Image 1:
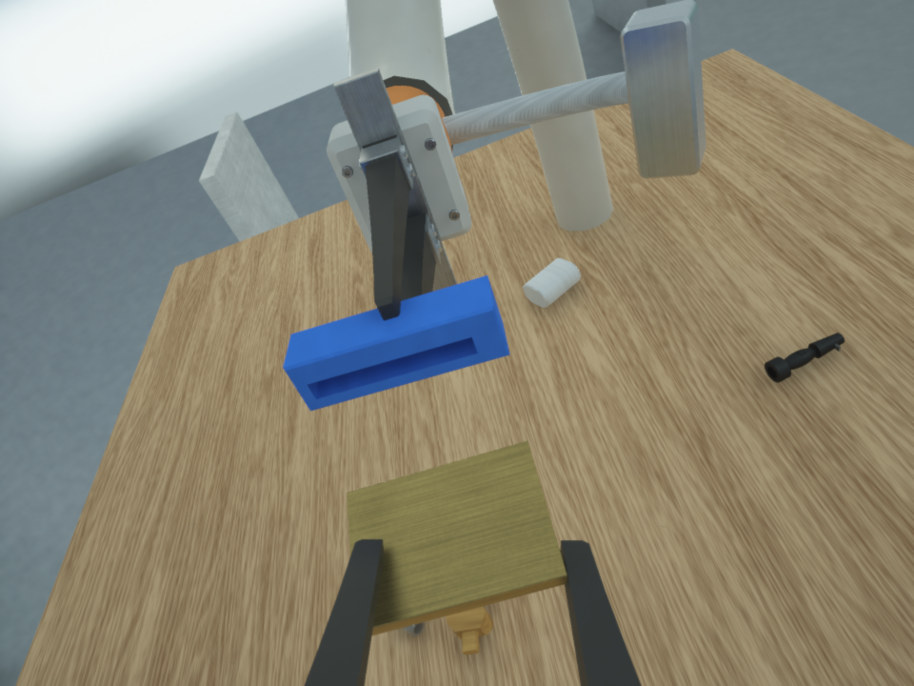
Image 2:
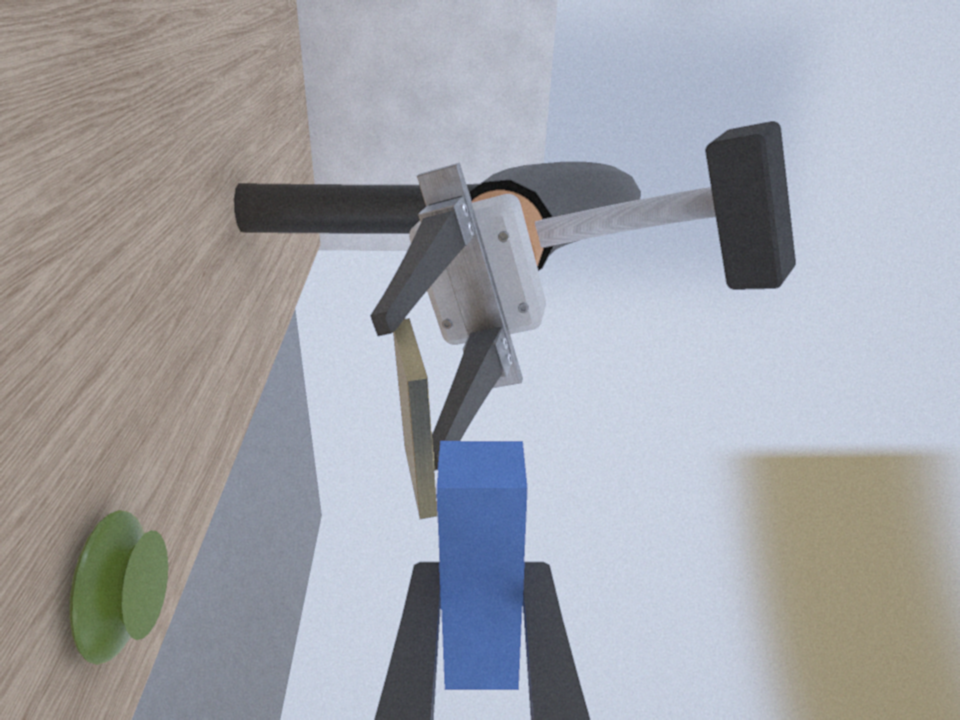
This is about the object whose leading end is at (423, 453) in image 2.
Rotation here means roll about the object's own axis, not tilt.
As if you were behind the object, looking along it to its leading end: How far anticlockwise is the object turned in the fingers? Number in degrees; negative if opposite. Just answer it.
13
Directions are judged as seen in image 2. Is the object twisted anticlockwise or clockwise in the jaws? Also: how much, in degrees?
13° clockwise
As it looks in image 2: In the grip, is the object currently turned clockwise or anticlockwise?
clockwise
